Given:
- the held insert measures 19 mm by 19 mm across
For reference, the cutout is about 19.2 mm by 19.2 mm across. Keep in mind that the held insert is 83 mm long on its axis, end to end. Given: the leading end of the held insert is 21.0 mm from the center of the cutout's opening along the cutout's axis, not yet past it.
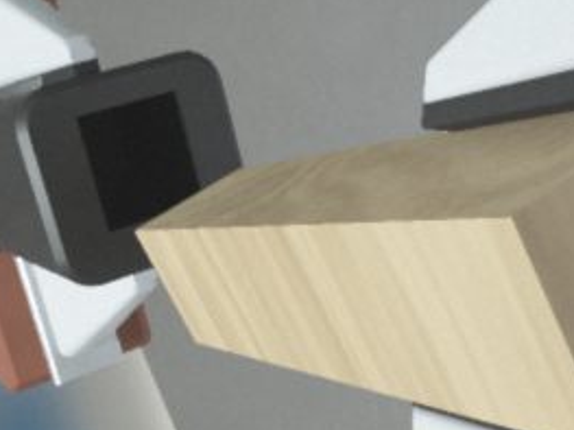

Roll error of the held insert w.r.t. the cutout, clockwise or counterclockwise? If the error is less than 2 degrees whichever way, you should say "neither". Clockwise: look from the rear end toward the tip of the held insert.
Counterclockwise
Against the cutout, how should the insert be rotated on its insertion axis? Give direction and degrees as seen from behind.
Clockwise 12°
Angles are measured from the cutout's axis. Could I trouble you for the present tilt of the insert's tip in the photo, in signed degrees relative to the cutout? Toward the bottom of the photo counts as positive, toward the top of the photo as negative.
+4°
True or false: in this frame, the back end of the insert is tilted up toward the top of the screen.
True
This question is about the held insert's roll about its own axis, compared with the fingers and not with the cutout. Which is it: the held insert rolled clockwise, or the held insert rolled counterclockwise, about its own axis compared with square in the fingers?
Counterclockwise
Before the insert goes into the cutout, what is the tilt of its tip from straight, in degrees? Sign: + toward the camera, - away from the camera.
-2°
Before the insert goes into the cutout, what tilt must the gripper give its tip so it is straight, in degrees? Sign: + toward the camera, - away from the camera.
+2°
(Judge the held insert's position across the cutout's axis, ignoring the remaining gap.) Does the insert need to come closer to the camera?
Yes.
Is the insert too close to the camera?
No.
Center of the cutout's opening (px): (146, 159)
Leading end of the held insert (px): (218, 255)
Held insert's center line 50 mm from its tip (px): (403, 261)
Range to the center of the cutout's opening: 16.2 cm
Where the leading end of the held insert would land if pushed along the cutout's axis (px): (169, 243)
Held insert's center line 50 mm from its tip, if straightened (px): (412, 300)
